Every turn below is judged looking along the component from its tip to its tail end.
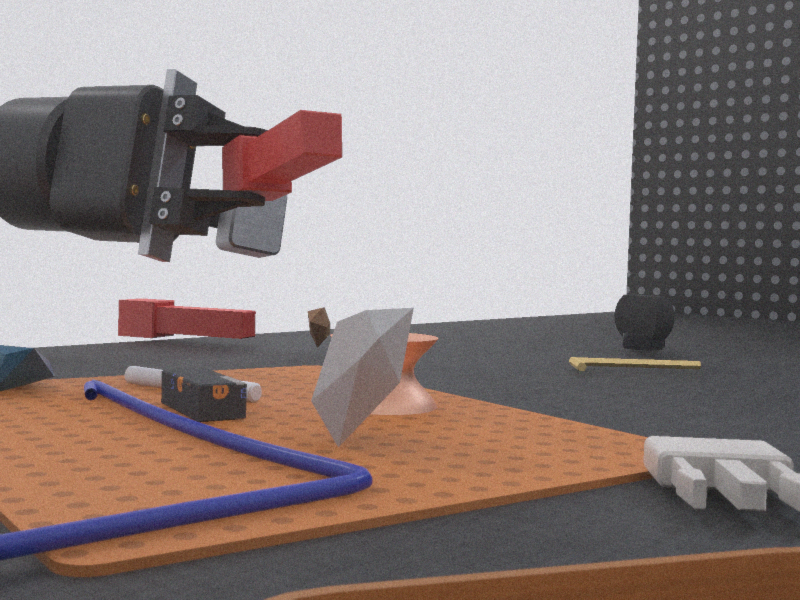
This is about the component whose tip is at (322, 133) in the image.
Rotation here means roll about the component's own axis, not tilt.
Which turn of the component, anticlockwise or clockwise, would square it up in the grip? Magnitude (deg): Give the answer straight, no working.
9° clockwise
